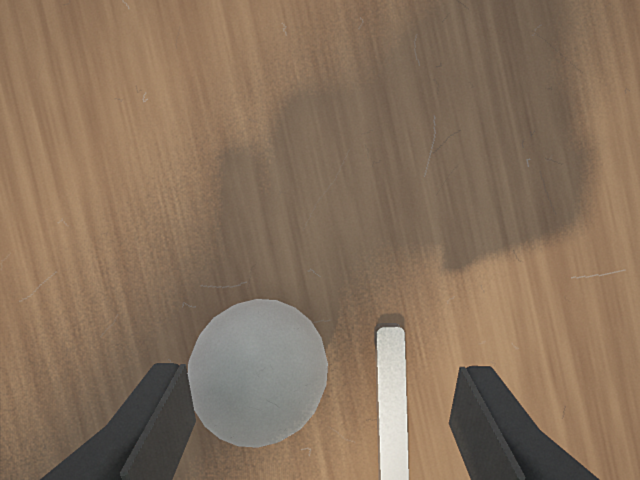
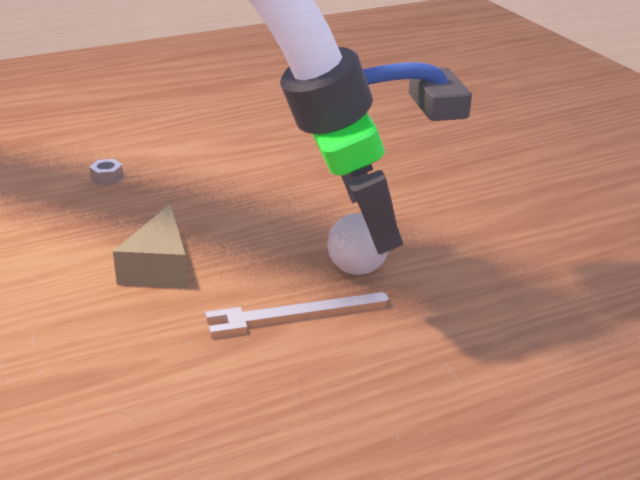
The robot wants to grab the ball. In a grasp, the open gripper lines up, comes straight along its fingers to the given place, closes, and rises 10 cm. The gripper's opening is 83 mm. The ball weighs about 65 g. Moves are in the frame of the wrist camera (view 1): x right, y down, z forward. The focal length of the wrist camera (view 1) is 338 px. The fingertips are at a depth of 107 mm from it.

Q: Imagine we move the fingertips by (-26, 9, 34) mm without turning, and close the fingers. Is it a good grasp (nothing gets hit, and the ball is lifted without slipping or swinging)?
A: Yes
